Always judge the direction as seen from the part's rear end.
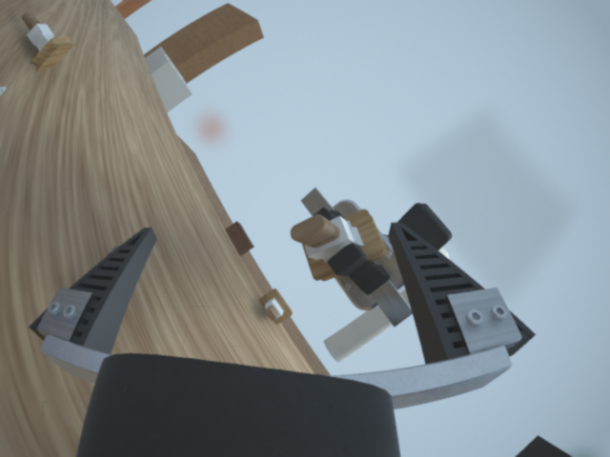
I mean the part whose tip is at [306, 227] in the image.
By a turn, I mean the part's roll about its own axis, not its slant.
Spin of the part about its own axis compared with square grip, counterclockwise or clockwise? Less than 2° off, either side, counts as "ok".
Counterclockwise
